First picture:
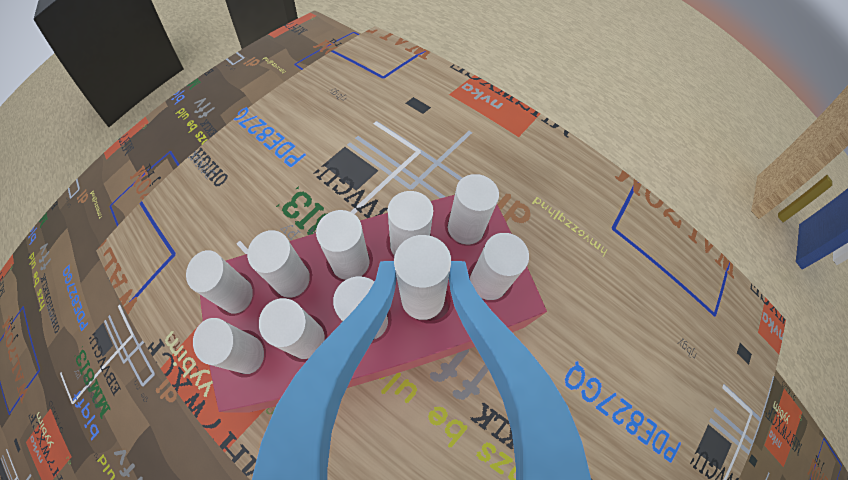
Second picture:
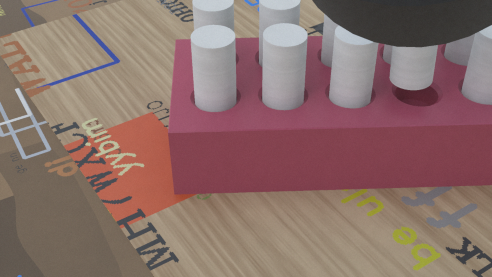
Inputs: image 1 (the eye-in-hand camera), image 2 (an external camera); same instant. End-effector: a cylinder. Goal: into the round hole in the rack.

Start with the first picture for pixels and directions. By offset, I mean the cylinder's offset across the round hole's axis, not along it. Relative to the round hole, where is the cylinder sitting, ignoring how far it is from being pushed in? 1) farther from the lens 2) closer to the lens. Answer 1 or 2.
2

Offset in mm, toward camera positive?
3.1 mm

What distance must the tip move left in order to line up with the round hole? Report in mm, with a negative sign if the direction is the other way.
-3.8
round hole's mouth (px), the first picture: x=430, y=299
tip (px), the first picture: x=422, y=298
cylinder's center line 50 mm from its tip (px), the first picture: x=422, y=260
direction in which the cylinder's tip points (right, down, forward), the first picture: [0.00, 0.44, 0.90]
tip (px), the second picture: x=410, y=78
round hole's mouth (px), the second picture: x=417, y=91
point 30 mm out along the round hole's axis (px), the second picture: x=426, y=42
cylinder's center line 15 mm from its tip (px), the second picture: x=414, y=53
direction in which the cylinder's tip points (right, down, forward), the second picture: [0.05, 0.78, 0.62]
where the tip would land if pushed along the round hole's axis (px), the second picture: x=408, y=92
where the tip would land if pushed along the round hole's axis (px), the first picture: x=422, y=303
